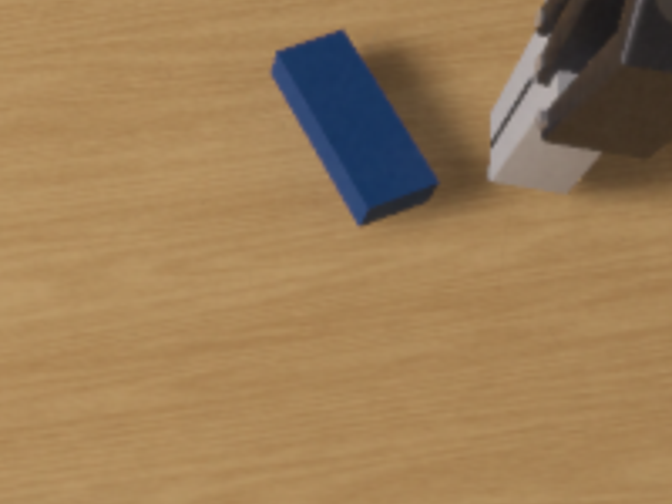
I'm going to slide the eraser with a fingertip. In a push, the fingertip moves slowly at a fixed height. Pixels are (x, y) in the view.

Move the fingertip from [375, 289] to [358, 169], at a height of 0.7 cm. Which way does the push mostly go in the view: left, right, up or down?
up

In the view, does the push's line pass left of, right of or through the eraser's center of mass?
Through it

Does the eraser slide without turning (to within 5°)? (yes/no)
yes
